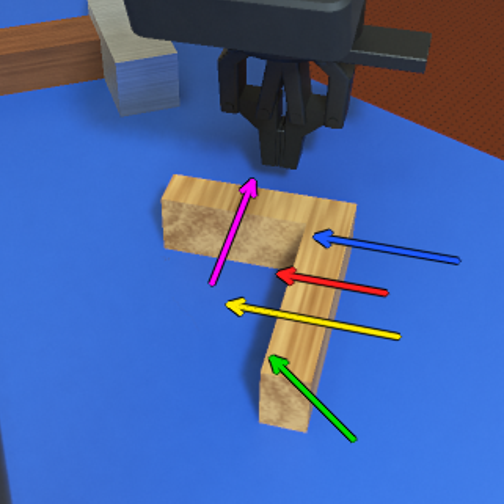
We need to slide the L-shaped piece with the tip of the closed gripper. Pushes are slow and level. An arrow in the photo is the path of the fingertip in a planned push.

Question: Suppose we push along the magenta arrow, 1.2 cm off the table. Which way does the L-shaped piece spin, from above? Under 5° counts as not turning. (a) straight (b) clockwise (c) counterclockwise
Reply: b
